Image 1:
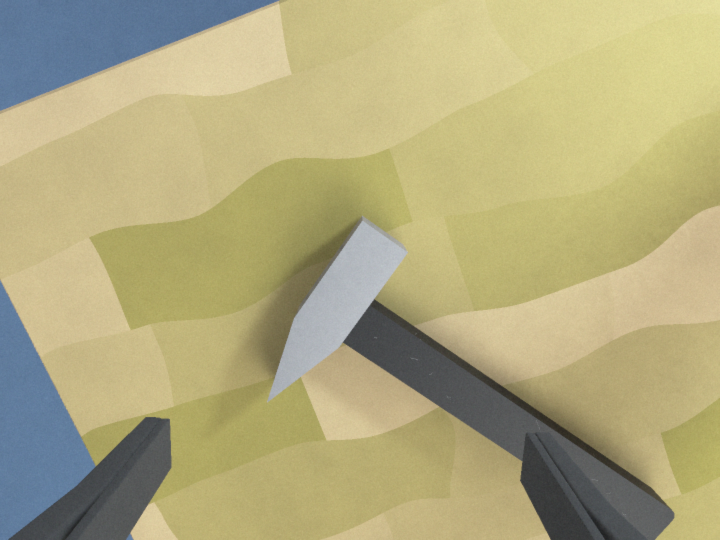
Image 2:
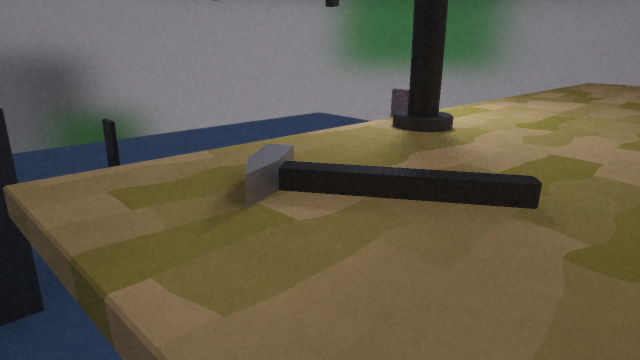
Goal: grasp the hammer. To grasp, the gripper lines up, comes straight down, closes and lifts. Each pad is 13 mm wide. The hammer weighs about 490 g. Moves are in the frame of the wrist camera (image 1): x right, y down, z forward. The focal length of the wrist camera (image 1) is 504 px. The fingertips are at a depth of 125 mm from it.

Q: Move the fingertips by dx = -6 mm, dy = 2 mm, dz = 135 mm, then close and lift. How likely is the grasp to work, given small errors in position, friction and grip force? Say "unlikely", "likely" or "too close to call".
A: unlikely

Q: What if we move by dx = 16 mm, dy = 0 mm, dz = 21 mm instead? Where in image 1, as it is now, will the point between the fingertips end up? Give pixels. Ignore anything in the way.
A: (404, 423)

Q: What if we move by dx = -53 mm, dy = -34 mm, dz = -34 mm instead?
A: (50, 327)

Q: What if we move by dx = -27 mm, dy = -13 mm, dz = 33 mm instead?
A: (263, 371)

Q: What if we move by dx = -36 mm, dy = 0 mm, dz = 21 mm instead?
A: (226, 423)

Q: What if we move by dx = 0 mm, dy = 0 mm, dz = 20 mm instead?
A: (349, 425)

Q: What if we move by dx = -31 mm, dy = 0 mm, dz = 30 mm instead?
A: (249, 414)

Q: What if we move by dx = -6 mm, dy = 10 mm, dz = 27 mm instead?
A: (329, 450)
